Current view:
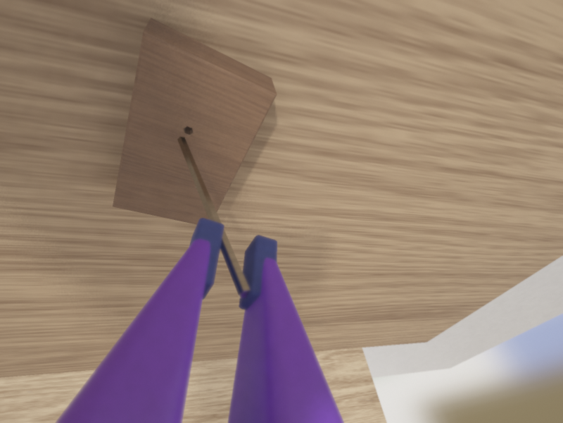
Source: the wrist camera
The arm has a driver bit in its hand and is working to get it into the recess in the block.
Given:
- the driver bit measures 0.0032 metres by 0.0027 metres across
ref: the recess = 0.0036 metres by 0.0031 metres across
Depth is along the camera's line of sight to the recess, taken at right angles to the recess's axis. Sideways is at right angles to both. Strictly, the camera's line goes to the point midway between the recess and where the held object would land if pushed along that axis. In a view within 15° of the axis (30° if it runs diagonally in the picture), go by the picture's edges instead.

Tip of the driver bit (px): (181, 139)
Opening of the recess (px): (188, 131)
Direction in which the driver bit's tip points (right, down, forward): [-0.42, -0.67, 0.61]
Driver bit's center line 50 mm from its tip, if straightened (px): (166, 245)
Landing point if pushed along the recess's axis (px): (182, 136)
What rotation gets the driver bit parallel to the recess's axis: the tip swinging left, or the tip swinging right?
Right
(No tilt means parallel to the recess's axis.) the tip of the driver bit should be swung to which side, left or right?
right
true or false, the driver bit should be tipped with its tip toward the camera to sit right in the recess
true
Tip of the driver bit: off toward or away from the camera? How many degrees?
Away, 5.8°
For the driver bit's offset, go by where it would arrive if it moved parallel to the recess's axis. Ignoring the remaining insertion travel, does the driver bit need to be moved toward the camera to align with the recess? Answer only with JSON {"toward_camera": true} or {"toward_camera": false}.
{"toward_camera": true}
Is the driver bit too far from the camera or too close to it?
Too far from the camera, by 3 mm.
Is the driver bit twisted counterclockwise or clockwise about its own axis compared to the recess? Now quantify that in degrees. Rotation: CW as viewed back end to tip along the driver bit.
Hard to tell from this view: probably between 16.0° clockwise and 16.0° counterclockwise. I'd look again from closer, or from another side.
